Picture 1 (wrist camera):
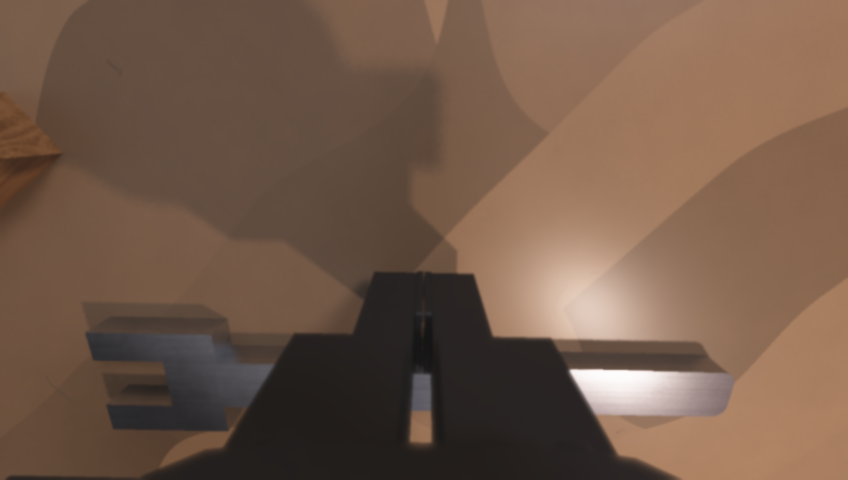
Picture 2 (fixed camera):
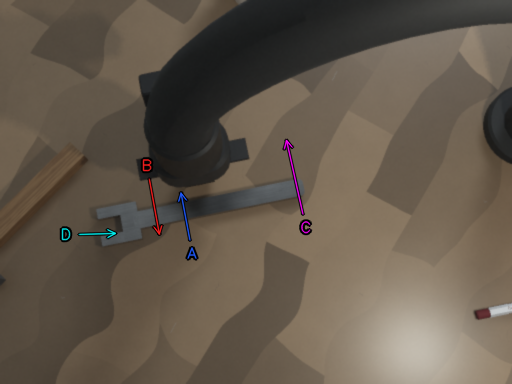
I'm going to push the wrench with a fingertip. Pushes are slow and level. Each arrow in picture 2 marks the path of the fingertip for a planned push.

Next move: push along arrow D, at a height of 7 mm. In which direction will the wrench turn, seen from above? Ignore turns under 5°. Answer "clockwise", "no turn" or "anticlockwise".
no turn
